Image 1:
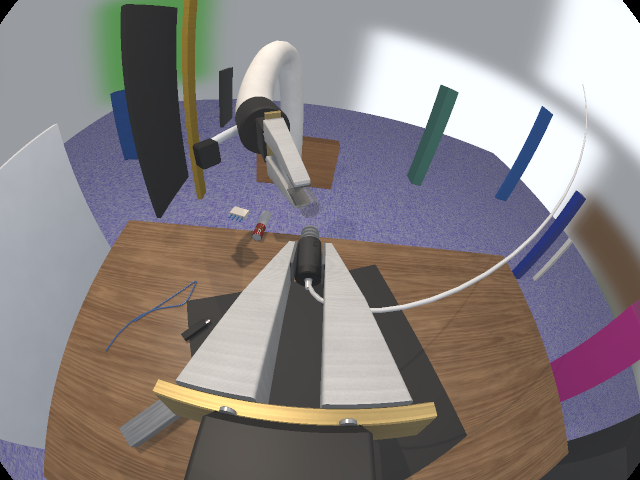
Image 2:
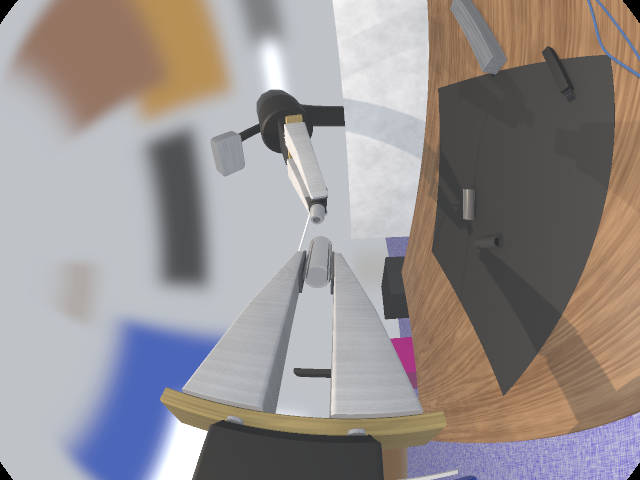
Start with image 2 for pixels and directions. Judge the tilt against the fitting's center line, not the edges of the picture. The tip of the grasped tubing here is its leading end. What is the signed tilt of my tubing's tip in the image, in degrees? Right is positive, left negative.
2.1°

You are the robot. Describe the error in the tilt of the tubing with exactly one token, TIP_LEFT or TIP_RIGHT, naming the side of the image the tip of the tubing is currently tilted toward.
TIP_RIGHT

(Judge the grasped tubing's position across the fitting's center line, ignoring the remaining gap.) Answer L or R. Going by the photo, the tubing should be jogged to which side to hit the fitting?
L

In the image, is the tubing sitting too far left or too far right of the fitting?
Right

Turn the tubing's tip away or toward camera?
toward

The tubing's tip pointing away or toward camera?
away
